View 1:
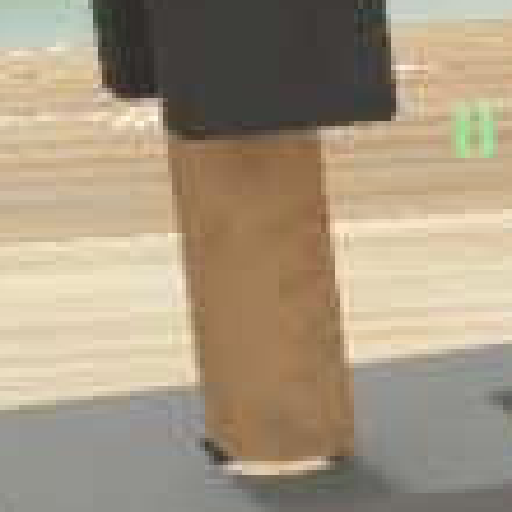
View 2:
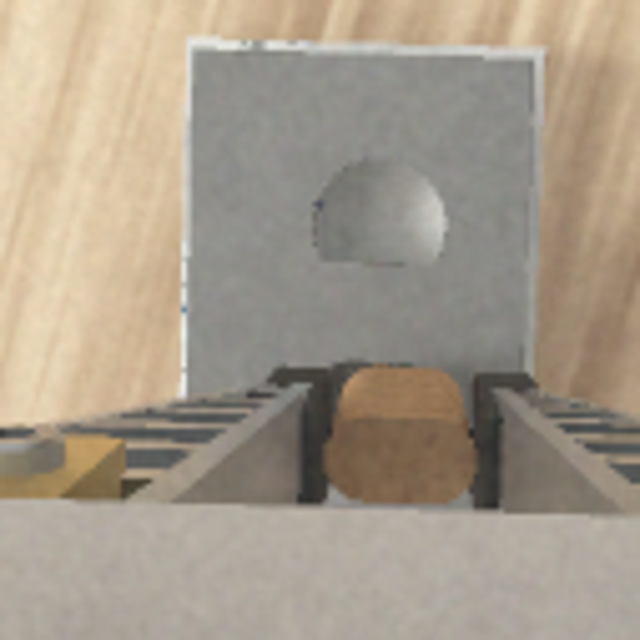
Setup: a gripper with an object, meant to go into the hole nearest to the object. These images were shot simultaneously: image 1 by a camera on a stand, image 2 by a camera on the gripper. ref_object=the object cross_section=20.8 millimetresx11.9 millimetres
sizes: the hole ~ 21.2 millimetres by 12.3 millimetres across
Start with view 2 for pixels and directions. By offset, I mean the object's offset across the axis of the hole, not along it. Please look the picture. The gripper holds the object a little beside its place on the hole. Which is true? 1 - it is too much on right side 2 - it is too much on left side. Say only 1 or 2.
1
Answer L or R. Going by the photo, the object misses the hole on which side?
R
